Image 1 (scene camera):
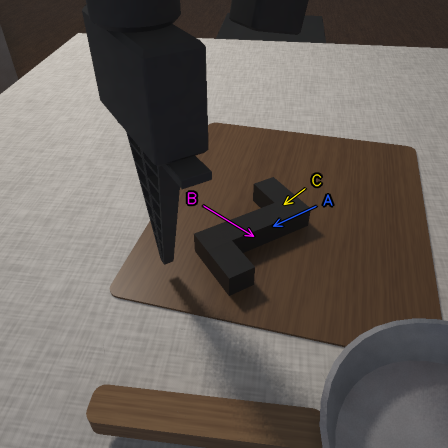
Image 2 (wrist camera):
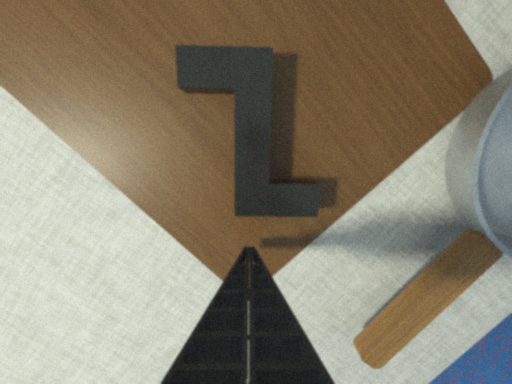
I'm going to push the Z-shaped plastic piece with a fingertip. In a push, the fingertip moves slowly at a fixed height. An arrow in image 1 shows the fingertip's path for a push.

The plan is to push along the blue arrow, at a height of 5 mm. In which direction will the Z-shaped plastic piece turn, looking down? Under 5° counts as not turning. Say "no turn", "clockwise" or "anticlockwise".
no turn
